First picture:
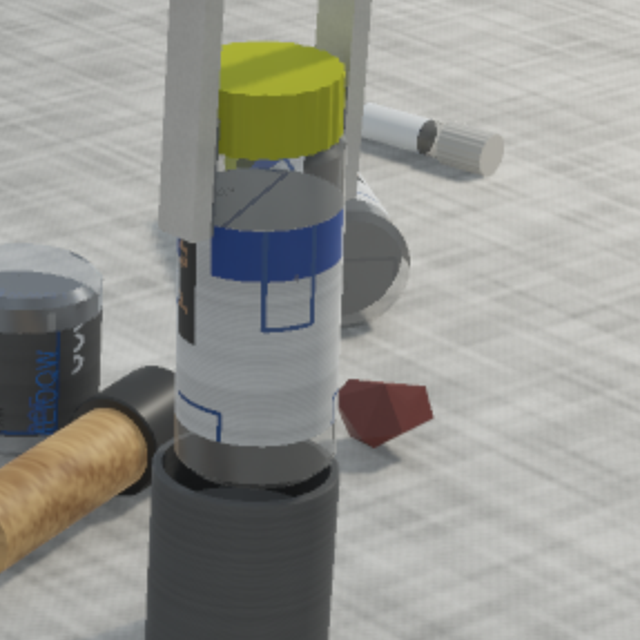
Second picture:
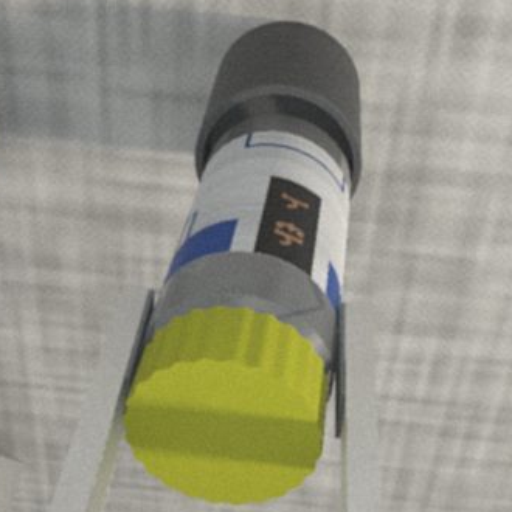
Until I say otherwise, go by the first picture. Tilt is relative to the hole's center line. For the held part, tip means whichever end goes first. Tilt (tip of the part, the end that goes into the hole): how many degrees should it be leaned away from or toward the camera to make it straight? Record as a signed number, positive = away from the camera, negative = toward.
-2°
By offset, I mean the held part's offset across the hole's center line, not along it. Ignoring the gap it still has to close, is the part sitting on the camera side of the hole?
Yes
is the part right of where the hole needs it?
yes
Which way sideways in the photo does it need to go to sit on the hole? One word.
left
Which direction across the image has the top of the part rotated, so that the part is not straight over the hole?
Left
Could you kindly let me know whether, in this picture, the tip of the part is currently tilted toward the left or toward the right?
The tip is tilted toward the right.
